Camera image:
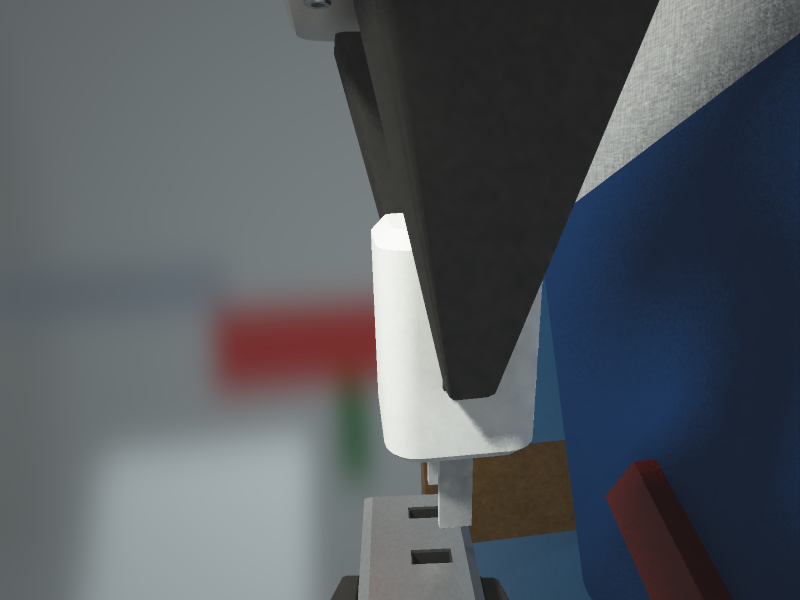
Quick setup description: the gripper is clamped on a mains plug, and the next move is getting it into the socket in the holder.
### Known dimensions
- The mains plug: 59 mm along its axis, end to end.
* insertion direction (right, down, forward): [0.03, 0.96, 0.29]
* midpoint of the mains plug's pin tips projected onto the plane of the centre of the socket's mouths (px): [448, 543]
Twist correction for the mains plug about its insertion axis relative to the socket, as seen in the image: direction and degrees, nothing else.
clockwise 4°
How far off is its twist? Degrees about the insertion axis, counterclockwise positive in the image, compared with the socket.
+4
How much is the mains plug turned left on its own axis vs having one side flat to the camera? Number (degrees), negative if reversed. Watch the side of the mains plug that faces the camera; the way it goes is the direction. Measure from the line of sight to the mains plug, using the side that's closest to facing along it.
-12
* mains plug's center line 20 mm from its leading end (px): [448, 418]
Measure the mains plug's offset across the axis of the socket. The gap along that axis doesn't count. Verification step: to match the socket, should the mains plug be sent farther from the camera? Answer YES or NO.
YES
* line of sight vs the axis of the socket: 47°
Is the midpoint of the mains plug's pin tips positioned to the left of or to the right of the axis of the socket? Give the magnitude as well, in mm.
right, 4.2 mm
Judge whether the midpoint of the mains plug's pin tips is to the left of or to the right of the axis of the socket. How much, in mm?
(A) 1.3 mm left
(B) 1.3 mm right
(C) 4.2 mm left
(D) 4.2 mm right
D
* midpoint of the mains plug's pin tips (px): [448, 502]
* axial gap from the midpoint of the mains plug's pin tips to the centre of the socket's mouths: 10.5 mm
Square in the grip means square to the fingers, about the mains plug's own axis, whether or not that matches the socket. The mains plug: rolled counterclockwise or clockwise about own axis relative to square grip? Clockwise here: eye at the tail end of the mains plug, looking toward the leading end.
clockwise
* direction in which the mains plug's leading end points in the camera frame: [0.03, 0.96, 0.29]
